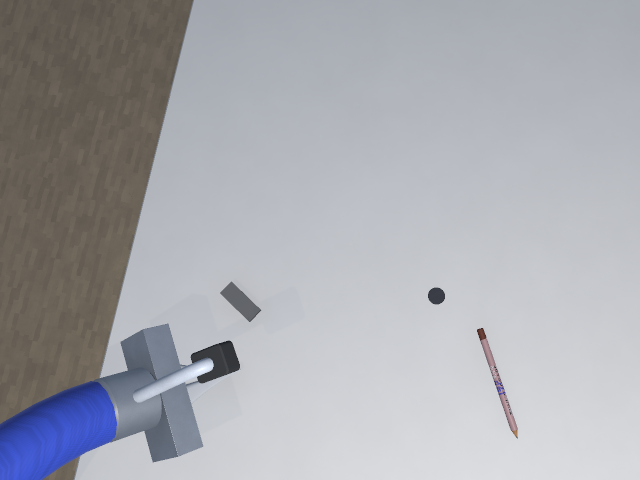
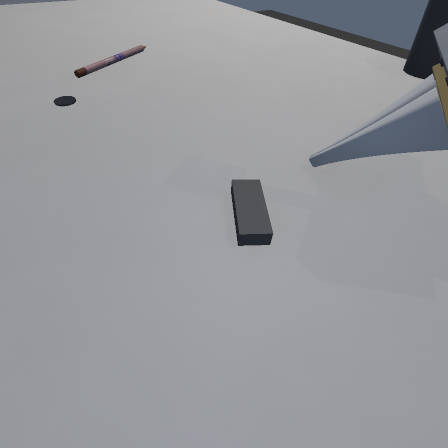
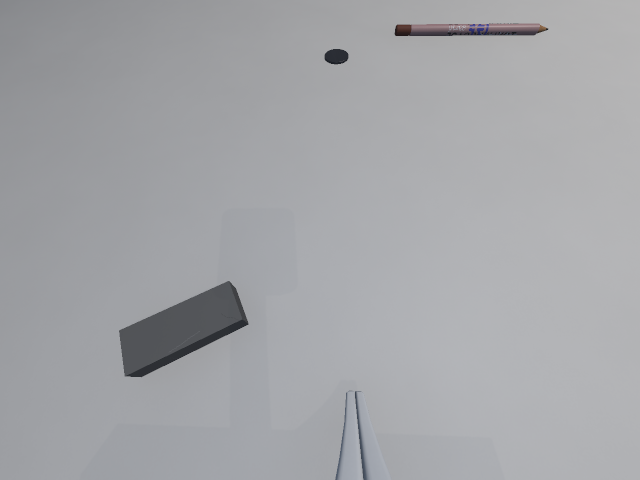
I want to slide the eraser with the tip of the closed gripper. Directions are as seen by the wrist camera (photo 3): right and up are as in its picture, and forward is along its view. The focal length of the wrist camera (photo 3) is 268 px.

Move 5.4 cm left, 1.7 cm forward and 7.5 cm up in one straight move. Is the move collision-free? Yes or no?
Yes

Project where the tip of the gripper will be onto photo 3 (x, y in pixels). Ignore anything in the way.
(233, 215)
